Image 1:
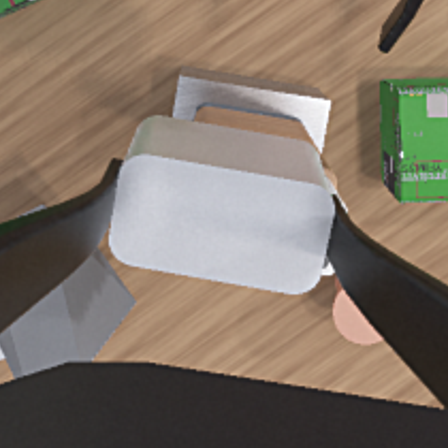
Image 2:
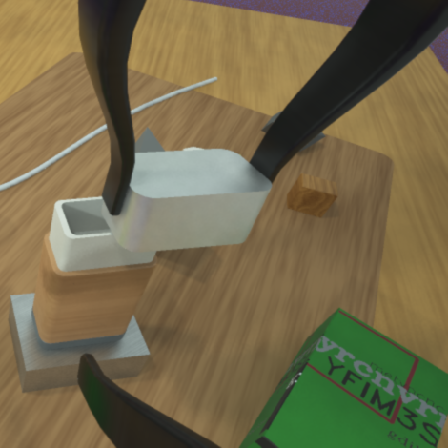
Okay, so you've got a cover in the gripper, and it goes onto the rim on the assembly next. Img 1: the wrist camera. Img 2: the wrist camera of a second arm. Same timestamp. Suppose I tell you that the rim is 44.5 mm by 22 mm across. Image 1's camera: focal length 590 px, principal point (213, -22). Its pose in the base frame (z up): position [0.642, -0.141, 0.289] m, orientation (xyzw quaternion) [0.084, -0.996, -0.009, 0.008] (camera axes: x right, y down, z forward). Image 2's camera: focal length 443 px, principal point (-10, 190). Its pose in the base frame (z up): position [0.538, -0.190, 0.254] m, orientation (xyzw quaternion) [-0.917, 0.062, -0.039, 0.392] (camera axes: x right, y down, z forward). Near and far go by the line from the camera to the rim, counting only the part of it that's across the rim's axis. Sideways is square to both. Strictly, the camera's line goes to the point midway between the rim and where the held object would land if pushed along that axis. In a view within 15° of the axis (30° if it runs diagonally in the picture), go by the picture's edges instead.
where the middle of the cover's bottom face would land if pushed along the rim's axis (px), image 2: (163, 240)
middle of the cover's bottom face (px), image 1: (222, 175)
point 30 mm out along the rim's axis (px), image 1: (281, 283)
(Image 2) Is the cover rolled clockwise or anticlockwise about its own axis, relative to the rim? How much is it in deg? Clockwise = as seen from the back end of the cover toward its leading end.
0°
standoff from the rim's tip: 10.5 mm
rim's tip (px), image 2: (110, 214)
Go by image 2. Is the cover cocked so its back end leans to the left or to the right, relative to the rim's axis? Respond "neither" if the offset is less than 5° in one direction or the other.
neither
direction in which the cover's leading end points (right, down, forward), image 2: [-0.03, 0.81, 0.58]
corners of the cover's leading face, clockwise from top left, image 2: (96, 205), (211, 197), (253, 243), (123, 254)
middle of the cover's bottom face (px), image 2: (171, 223)
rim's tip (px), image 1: (268, 228)
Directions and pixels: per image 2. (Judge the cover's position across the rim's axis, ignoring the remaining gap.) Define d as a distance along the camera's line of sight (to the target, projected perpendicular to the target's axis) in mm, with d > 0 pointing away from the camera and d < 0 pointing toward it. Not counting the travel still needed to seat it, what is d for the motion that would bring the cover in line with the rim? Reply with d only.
3.8
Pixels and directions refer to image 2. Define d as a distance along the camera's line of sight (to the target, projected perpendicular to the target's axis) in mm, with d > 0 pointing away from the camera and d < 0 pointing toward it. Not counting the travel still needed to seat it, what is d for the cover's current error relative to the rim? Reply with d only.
-3.8
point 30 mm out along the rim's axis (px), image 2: (126, 160)
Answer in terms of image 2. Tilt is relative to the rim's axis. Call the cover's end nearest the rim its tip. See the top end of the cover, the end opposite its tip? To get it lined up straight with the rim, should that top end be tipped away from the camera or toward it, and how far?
Toward the camera, 7 degrees.
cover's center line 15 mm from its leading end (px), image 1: (221, 204)
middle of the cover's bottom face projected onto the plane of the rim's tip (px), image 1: (221, 163)
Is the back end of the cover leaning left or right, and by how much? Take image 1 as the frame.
Left, 4°
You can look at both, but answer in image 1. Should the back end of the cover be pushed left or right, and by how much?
Right, 4°
